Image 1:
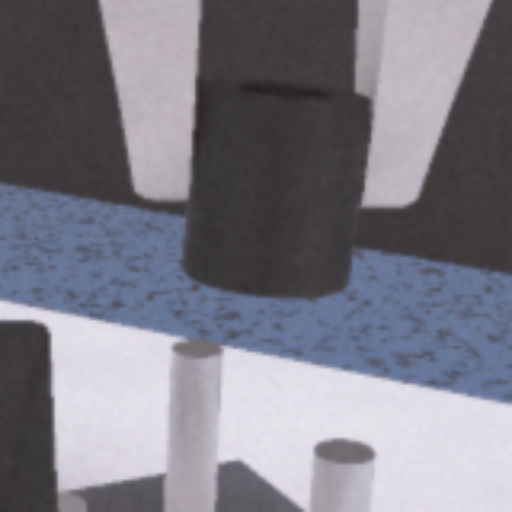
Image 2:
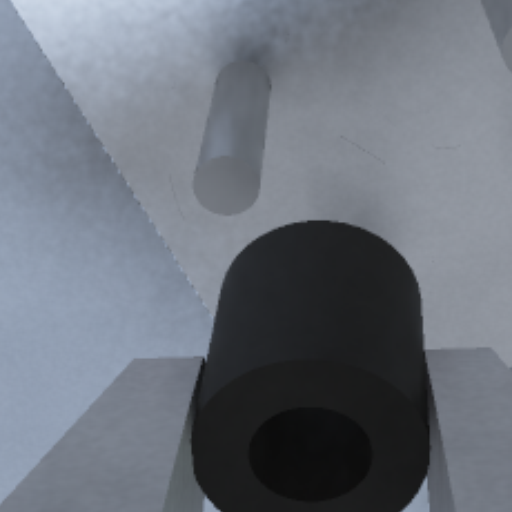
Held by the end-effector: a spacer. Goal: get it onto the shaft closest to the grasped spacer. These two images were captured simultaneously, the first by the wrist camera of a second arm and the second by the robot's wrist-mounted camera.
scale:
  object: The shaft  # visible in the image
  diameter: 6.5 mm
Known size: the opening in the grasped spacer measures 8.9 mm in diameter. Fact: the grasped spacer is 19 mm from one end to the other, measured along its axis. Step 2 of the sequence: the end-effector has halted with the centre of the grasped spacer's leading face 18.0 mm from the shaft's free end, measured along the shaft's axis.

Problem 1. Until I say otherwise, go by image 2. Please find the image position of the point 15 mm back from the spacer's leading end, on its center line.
(313, 420)
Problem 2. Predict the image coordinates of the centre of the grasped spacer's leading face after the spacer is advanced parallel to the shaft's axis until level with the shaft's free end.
(321, 206)
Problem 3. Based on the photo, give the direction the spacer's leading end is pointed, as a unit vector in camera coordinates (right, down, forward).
[-0.04, -0.47, 0.88]
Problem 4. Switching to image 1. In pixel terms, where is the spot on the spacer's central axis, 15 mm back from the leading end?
(279, 129)
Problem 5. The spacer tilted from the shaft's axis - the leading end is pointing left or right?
Left
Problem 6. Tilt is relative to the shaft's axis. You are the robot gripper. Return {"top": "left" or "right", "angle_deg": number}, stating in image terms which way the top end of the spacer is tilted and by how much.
{"top": "right", "angle_deg": 1.7}
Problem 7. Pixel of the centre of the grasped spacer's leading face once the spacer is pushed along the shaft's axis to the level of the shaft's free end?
(254, 439)
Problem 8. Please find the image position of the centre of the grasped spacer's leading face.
(265, 276)
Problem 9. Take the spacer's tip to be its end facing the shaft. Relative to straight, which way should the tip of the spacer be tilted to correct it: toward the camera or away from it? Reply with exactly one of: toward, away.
away
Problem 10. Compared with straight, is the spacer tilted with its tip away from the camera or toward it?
It's tilted with its tip toward the camera.
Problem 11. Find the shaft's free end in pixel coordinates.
(344, 451)
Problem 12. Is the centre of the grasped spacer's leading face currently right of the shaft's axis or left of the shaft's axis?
Left
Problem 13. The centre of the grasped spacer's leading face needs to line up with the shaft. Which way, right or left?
Right
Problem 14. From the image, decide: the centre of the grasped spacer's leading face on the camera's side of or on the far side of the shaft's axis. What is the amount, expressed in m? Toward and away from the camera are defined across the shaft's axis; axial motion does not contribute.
Far side, 0.0011 m
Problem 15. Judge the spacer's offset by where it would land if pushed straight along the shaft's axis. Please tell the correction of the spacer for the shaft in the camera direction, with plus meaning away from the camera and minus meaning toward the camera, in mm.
-1.1 mm
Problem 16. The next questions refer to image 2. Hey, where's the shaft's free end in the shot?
(226, 186)
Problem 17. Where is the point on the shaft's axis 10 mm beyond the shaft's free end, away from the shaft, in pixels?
(218, 235)
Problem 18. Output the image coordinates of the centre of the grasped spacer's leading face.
(321, 304)
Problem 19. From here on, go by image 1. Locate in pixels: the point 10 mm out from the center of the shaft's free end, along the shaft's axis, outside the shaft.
(352, 361)
